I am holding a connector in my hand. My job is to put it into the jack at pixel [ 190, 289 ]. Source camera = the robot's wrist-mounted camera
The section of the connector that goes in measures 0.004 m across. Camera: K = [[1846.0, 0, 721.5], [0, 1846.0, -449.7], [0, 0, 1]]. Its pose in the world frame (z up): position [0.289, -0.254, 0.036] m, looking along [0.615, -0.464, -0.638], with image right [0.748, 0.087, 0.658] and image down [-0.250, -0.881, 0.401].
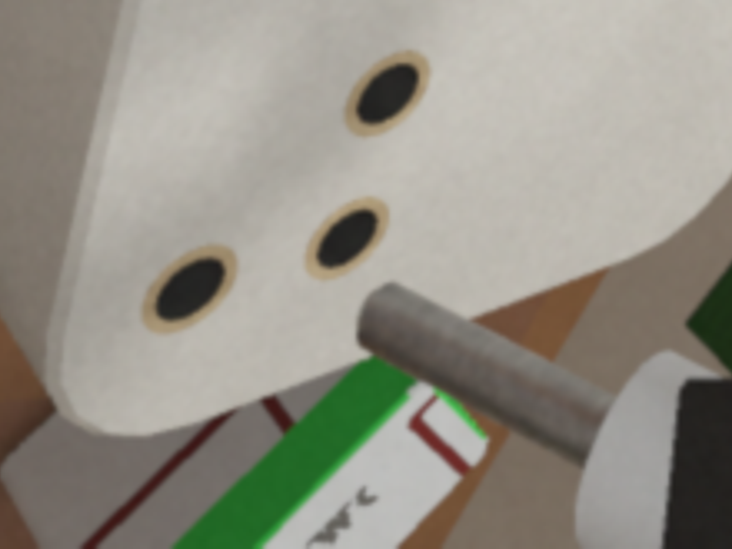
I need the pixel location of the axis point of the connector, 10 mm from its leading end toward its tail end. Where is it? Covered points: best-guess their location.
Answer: [510, 385]

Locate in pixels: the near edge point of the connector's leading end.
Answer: [364, 300]

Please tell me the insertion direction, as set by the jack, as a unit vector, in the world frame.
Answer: [0.00, 0.00, -1.00]

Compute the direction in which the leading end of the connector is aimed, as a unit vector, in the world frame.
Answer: [-0.31, -0.09, -0.95]

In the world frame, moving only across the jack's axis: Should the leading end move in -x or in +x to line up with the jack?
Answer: -x

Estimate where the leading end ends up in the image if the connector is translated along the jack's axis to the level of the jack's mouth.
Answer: [268, 184]

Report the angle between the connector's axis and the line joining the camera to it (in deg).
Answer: 61.5°

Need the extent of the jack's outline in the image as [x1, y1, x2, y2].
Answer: [154, 256, 225, 321]

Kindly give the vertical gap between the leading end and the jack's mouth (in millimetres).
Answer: 11.9 mm

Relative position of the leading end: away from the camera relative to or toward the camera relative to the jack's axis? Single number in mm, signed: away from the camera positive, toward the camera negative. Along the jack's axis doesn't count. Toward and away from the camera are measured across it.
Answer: -3.0

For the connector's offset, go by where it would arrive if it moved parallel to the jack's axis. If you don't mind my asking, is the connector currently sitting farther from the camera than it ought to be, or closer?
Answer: closer

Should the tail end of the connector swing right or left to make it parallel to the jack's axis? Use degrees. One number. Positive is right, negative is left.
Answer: -18.6

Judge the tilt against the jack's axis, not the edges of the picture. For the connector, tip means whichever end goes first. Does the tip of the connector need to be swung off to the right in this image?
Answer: Yes.

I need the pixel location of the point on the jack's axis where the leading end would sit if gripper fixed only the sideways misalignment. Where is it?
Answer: [288, 424]

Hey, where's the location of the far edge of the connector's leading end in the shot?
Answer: [378, 321]

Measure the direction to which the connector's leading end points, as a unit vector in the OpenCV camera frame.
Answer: [-0.86, -0.23, 0.45]
